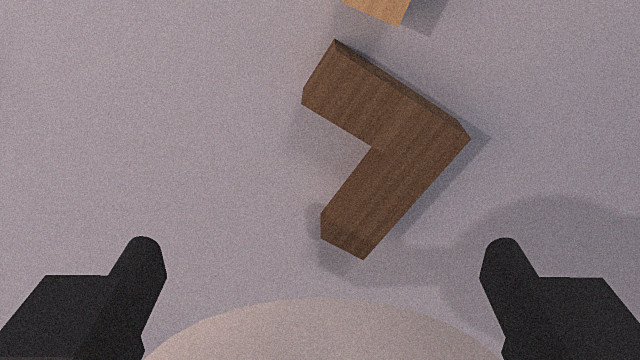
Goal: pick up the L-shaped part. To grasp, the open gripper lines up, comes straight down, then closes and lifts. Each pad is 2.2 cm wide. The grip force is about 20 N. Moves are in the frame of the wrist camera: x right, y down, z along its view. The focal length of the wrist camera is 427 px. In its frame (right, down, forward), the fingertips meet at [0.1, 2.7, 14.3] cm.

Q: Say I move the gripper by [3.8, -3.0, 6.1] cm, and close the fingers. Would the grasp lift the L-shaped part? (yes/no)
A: yes

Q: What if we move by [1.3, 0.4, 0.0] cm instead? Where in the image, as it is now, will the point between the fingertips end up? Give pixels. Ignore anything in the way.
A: [360, 272]
